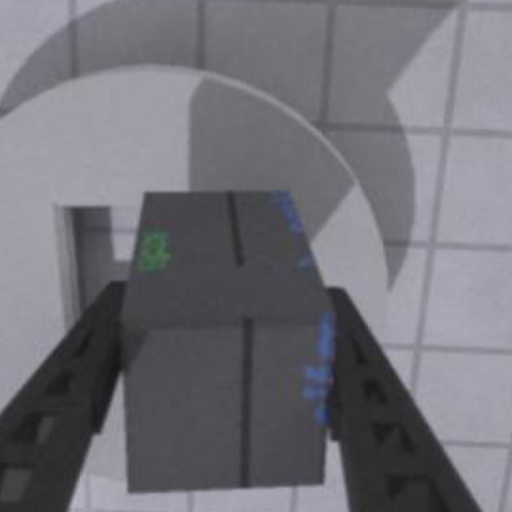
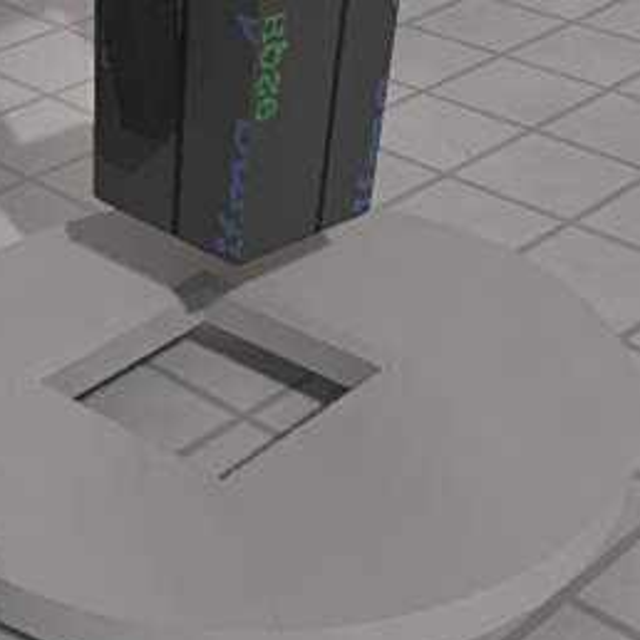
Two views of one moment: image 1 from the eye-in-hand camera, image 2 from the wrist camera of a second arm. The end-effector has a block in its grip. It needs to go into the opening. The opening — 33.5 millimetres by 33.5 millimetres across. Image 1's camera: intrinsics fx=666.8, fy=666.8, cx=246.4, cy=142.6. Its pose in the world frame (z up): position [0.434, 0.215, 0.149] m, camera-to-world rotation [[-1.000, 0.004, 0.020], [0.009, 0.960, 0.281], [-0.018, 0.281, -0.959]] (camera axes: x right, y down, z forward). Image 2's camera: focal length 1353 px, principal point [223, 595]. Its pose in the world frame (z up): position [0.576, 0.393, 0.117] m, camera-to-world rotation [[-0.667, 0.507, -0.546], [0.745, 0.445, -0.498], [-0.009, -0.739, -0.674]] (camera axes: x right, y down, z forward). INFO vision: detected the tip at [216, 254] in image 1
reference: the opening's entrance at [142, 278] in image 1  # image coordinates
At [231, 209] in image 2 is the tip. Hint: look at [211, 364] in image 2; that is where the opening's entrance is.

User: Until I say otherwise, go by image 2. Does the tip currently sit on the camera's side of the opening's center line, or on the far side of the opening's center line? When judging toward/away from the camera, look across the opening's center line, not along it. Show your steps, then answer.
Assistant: Image 2: tip at [231, 209], opening at [211, 364]
Image 1: tip at [216, 254], opening at [142, 278]
Let g be the gap along the axis, d the offset away from image 2's camera, and s the offset to the right in image 2
s ≈ 3.1 mm
In image 2 it looks 21.6 mm out along the axis: 0.84 g + 0.54 d - 0.01 s = 21.6
In image 1 it looks -9.1 mm out along the axis: 0.49 g - 0.77 d + 0.4 s = -9.1
Solving: g = 12.1 mm, d = 21.2 mm
So: far side

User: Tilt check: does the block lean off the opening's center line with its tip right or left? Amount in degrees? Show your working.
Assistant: Tip at [231, 209]
20 mm back along its center line: [242, 65]
If it were straight, that would be at [231, 68]
The difference has a component of 11.7 px right
At about 7.55 px/mm, that's 11.7 / 7.55 = 1.5 mm
Its rear end leans asin(1.5 / 20) = 4° that way, so its tip points left
So: left, 4 degrees

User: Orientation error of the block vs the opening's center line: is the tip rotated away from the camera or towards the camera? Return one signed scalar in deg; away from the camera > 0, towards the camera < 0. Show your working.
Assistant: If it were straight, the block would be seen about 64° from end-on
It's seen about 67° from end-on
Its rear end leans 67 - 64 = 3° away from the camera, so its tip points towards the camera
So: -3
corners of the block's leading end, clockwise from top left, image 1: [149, 194], [283, 193], [279, 310], [152, 312]
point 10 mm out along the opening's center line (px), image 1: [134, 301]
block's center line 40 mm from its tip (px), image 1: [226, 382]
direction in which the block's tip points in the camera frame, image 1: [-0.08, -0.30, 0.95]
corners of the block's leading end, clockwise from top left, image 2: [102, 202], [228, 160], [359, 216], [236, 266]
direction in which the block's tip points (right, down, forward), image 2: [-0.07, 0.77, 0.63]
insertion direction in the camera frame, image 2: [0.01, 0.74, 0.67]
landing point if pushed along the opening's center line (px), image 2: [232, 286]
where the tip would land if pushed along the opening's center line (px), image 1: [220, 229]

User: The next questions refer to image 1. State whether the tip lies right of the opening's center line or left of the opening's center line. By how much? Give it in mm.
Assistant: right, 13.9 mm
